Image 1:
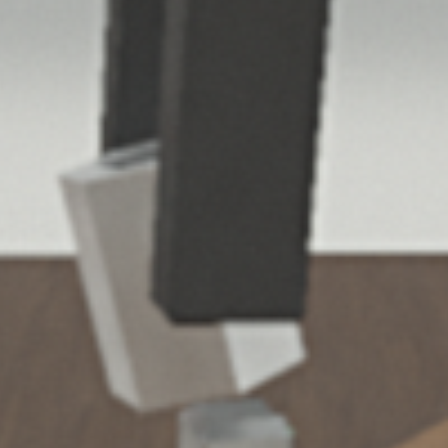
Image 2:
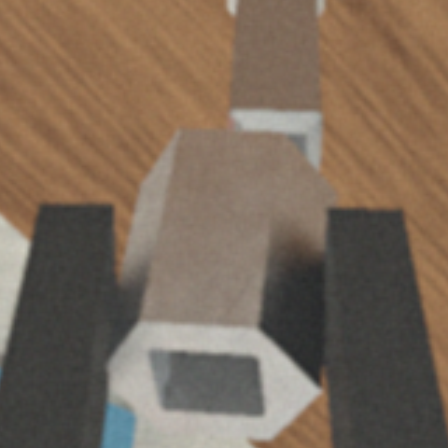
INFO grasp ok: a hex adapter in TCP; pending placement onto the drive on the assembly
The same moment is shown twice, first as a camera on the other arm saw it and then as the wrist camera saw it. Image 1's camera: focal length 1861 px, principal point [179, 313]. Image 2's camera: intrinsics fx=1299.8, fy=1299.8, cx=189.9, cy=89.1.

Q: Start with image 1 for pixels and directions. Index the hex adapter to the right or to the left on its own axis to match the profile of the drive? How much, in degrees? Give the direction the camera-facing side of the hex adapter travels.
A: Left, 5°
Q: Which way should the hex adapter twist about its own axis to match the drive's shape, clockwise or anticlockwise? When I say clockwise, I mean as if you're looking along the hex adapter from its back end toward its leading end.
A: Clockwise
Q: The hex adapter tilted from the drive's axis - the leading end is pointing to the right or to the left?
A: Right
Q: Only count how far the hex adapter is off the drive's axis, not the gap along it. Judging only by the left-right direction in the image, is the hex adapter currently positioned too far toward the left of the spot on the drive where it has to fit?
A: Yes
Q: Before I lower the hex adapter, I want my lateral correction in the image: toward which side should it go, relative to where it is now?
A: The right.
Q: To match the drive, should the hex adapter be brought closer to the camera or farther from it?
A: Closer
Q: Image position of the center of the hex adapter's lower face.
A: [207, 377]
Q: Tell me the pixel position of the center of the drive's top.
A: [235, 410]
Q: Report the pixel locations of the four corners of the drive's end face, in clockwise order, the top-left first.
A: [186, 402], [262, 396], [284, 418], [206, 425]
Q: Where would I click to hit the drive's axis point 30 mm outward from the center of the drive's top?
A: [234, 186]
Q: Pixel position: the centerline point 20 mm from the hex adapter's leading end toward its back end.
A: [172, 233]
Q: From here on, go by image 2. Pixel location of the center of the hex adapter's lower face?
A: [238, 188]
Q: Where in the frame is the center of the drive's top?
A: [273, 158]
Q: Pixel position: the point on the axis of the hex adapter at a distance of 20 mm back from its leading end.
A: [219, 309]
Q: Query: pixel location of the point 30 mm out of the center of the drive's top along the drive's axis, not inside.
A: [271, 308]
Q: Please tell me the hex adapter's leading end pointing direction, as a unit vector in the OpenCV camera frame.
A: [0.14, -0.70, 0.70]
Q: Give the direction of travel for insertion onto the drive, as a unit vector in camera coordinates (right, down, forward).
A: [0.06, -0.53, 0.84]
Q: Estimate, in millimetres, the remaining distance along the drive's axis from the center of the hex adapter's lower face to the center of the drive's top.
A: 3.5 mm
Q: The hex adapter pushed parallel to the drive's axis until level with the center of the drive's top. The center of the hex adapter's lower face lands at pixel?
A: [239, 172]
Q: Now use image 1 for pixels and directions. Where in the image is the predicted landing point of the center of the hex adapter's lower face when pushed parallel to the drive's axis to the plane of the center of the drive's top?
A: [207, 402]
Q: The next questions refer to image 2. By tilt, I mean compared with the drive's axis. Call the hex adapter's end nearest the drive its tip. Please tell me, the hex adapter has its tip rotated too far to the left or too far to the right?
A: Too far to the right.
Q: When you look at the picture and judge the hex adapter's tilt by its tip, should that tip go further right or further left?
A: The tip should go further left.
